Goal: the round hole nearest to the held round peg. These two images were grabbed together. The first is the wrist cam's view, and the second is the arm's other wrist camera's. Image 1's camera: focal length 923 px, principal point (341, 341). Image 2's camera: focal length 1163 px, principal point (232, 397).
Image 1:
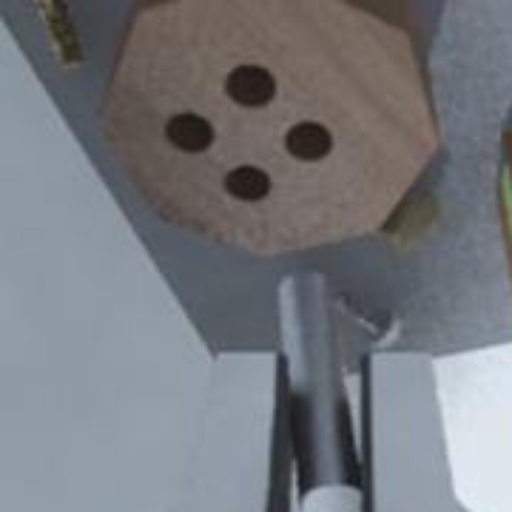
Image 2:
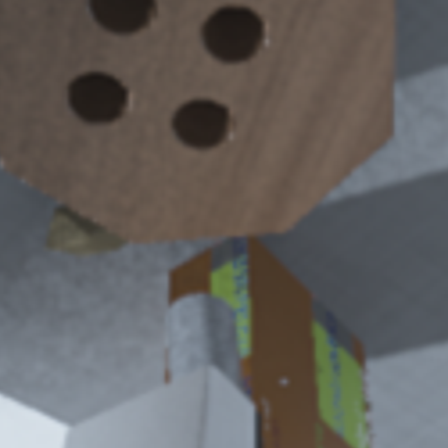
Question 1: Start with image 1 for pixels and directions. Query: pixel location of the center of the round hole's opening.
(308, 142)
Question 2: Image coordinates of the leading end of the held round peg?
(305, 291)
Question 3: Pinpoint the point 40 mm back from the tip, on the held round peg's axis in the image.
(328, 482)
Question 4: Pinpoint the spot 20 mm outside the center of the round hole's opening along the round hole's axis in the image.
(307, 207)
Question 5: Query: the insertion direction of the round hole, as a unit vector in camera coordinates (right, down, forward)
[-0.01, -0.75, 0.66]
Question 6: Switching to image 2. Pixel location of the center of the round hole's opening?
(202, 125)
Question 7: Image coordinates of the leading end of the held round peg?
(200, 317)
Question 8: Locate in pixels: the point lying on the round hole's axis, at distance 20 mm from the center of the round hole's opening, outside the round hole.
(202, 209)
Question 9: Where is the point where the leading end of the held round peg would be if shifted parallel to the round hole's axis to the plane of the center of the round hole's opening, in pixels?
(202, 125)
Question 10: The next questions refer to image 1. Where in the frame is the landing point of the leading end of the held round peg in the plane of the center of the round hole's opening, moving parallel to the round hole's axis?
(308, 142)
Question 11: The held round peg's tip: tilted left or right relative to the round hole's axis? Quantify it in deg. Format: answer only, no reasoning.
left, 5 degrees
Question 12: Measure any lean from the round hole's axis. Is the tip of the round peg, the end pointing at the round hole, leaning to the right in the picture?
No
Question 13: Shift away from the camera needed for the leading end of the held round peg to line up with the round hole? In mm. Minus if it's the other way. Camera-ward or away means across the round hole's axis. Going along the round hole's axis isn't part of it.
-0.1
